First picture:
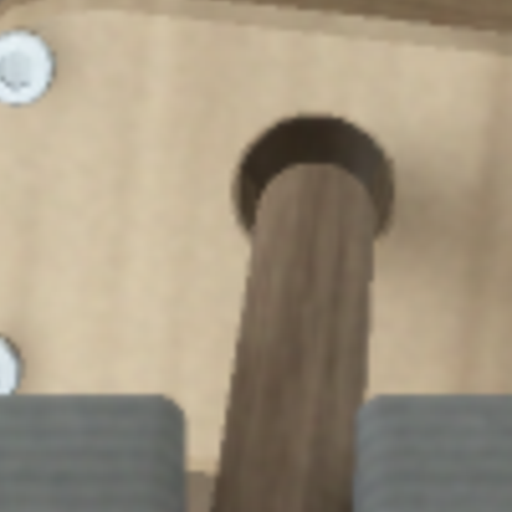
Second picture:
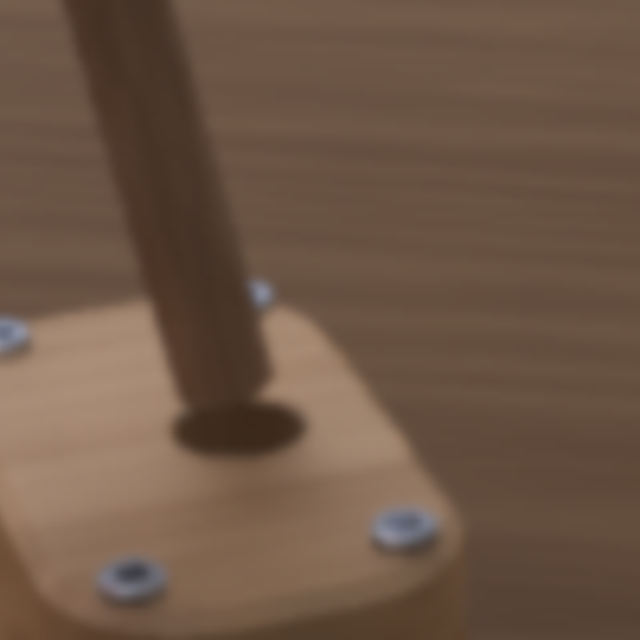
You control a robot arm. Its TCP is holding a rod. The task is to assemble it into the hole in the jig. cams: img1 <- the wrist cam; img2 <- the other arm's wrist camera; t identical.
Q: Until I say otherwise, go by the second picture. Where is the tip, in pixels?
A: [225, 383]
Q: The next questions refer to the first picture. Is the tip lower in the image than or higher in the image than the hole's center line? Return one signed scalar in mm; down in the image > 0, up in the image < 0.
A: 0.9
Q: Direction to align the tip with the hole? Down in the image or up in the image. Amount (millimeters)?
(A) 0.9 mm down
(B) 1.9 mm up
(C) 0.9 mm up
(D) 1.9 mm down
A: C
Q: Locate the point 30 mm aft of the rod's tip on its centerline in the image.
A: [294, 432]
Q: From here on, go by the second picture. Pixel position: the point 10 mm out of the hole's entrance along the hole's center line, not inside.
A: [233, 303]
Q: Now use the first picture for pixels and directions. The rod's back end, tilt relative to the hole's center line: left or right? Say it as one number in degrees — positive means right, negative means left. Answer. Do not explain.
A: -3
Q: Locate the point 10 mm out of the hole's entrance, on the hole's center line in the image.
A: [317, 222]
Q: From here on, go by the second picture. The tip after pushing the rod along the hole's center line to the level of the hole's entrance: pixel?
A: [228, 428]
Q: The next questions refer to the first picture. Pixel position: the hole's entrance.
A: [315, 192]
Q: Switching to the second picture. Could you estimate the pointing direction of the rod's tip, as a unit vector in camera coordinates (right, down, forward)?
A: [0.19, 0.88, 0.45]
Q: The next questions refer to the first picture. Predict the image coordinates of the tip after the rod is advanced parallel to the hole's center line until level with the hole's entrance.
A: [315, 207]
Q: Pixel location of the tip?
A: [316, 218]
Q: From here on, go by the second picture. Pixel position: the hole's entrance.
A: [239, 425]
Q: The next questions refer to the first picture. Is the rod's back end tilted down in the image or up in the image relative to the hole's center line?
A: Down
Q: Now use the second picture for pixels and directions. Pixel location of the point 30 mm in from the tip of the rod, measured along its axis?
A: [121, 14]
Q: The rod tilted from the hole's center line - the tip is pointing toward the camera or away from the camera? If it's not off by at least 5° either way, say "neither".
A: neither
